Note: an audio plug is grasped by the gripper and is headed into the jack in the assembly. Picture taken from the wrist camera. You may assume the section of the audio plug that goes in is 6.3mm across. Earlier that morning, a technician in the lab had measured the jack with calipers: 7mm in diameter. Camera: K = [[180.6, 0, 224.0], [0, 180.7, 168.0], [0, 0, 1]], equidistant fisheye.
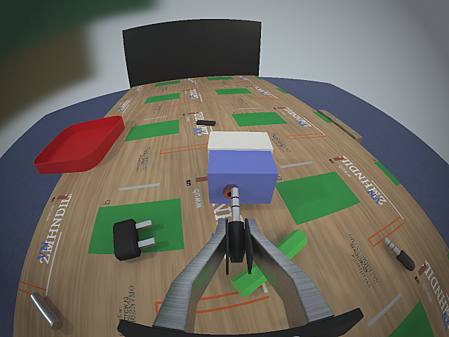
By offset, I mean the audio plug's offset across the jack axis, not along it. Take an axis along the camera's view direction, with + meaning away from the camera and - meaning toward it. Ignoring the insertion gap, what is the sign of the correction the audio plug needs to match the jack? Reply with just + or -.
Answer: +
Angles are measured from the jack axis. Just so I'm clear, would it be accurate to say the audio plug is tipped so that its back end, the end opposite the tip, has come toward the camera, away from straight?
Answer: No
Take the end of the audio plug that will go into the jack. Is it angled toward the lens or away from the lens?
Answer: Toward the lens
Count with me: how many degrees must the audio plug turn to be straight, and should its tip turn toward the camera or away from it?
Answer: 16 degrees, away from the camera.
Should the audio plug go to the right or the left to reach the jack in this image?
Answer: The left
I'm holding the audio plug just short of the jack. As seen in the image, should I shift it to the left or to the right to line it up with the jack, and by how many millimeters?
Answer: To the left, 3 mm
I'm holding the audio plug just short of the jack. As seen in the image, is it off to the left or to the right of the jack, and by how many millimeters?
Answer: To the right, 3 mm
